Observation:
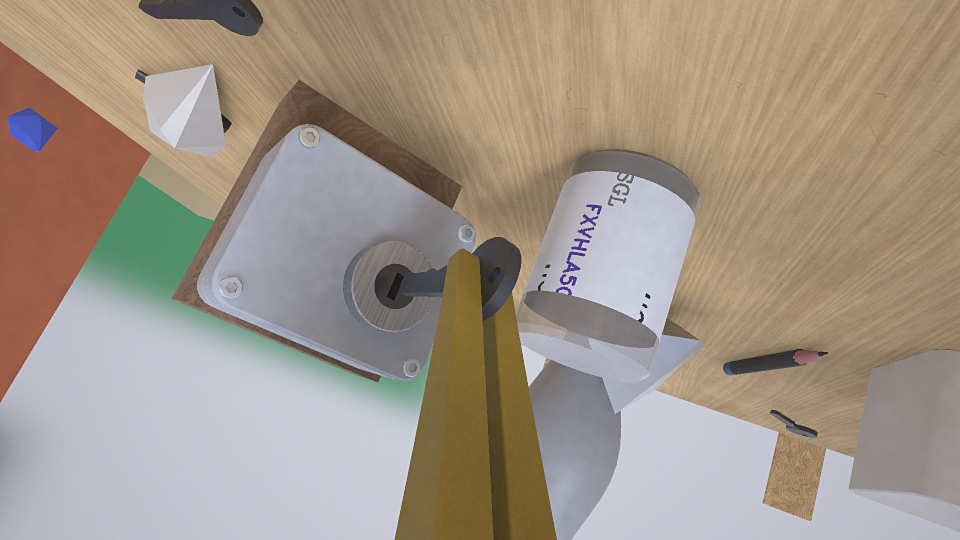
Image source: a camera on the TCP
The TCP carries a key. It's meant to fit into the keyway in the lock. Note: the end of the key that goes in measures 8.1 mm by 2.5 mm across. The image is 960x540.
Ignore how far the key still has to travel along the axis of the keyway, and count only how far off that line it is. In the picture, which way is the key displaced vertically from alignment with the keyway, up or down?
Up
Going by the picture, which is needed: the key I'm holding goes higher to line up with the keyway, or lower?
lower
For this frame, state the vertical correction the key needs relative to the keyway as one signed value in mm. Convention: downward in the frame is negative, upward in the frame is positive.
-1.1 mm
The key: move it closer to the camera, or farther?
Farther
